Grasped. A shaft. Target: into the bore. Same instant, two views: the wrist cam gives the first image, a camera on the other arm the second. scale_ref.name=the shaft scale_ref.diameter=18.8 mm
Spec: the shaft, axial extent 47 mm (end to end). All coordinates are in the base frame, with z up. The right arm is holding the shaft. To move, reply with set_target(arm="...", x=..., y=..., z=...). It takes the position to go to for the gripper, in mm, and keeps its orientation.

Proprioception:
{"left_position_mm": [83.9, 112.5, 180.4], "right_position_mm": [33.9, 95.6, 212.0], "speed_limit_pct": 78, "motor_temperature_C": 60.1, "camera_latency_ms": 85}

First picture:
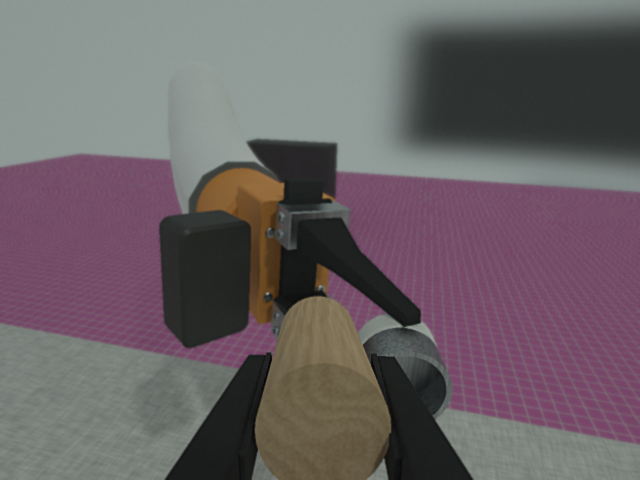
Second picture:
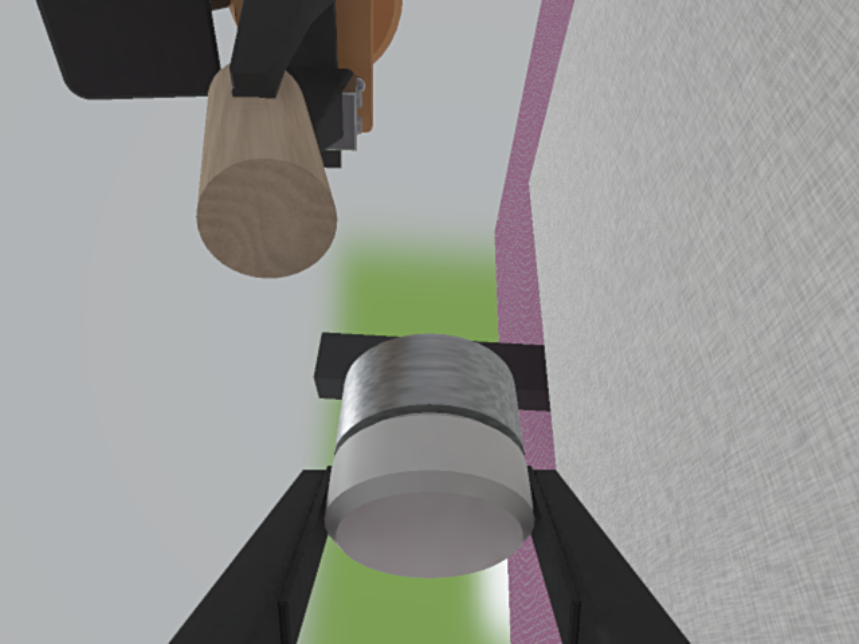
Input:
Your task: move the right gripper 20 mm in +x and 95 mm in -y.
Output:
set_target(arm="right", x=53.9, y=0.6, z=212.0)
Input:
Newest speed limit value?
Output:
78%
